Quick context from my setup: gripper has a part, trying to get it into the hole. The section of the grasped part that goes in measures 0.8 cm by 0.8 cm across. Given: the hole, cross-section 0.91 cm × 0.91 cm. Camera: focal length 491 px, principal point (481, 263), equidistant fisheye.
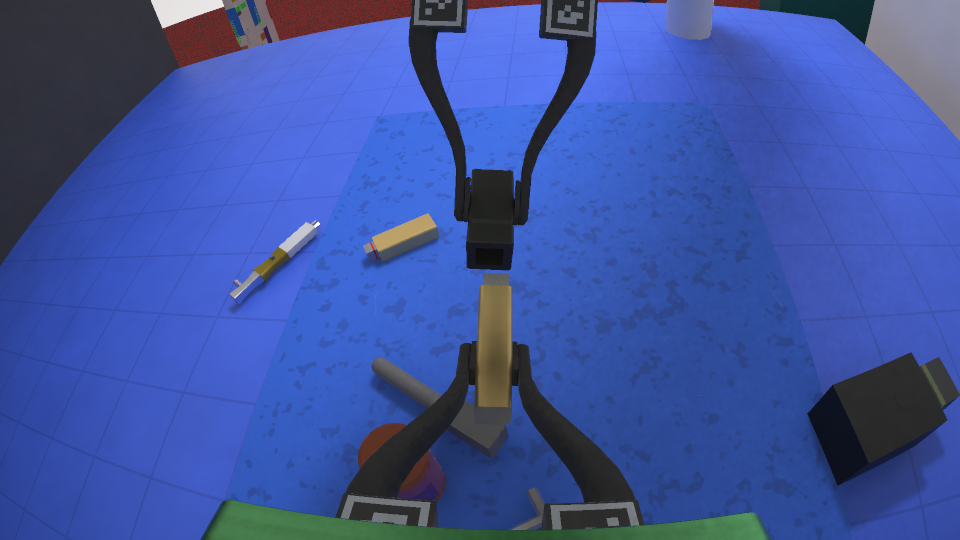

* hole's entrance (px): (489, 256)
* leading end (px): (495, 280)
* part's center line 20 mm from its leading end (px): (494, 336)
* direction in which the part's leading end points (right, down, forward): [0.03, -0.81, 0.59]
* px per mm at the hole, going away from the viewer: 1.8
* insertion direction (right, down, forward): [0.04, -0.81, 0.59]

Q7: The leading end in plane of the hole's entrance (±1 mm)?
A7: no
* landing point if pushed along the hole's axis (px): (496, 253)

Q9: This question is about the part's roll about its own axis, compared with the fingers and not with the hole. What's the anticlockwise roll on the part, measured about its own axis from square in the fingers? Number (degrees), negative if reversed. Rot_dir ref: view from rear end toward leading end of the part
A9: 0.0

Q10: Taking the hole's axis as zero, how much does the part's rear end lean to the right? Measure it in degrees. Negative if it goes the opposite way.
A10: 0.5

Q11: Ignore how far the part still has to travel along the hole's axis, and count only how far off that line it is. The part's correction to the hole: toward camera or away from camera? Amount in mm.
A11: Away from camera, 2 mm.
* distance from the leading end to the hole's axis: 3 mm
